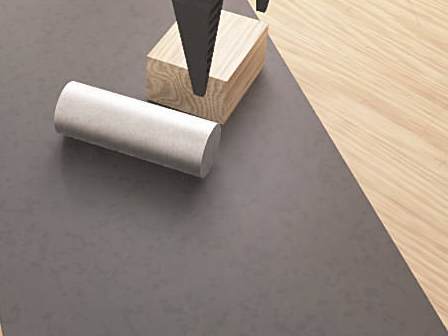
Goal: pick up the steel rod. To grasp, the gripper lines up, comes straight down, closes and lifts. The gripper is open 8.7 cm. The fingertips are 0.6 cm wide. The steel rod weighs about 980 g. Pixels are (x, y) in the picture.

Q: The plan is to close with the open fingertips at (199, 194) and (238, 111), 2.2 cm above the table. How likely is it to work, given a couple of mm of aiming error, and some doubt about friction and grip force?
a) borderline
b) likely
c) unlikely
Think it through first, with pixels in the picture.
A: Way in: clear.
Between the pads: nothing. They close 0.3 cm to the side of it.
Answer: c
